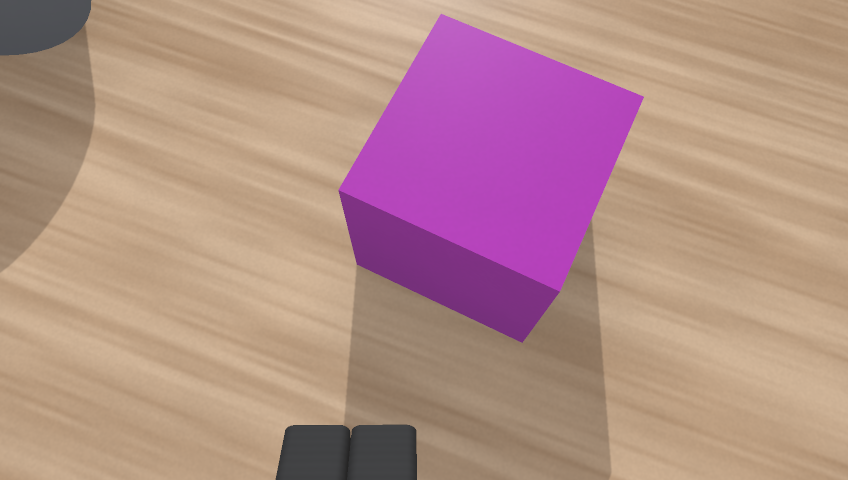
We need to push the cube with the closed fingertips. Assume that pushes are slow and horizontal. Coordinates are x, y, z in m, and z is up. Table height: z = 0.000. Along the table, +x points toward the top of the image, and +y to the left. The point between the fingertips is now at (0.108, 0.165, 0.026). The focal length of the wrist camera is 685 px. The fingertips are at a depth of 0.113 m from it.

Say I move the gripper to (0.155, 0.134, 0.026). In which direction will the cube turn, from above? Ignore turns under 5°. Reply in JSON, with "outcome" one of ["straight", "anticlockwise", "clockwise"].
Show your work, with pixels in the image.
The push goes from (352, 446) to (524, 191).
In the image, it goes mostly up.
The center of mass is at (484, 189). Projected to the push's height, it's at (487, 176).
The push's line passes right of the center of mass.
Pushing up, right of the center of mass, turns it counterclockwise.
Answer: {"outcome": "anticlockwise"}

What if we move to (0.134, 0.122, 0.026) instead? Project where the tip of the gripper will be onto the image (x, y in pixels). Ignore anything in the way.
(599, 297)

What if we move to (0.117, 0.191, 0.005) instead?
(229, 406)

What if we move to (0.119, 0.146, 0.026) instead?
(467, 383)

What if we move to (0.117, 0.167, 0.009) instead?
(352, 406)
